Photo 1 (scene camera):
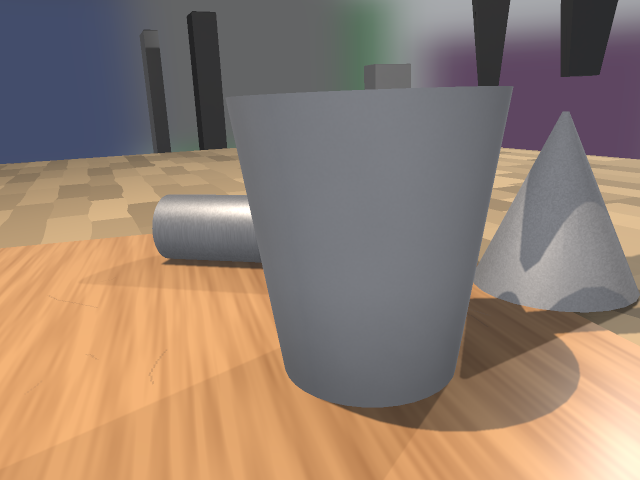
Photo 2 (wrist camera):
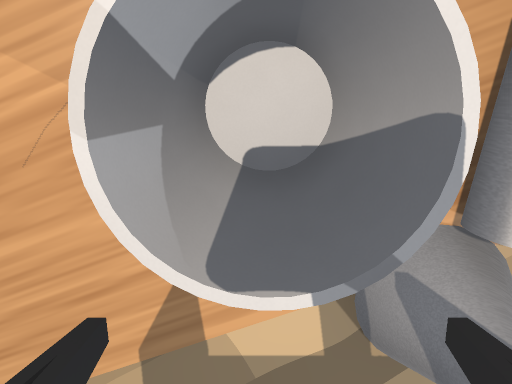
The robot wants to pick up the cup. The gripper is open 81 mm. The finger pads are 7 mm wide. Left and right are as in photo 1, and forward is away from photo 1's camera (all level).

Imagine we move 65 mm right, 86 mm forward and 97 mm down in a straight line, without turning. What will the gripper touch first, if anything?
The steel cone
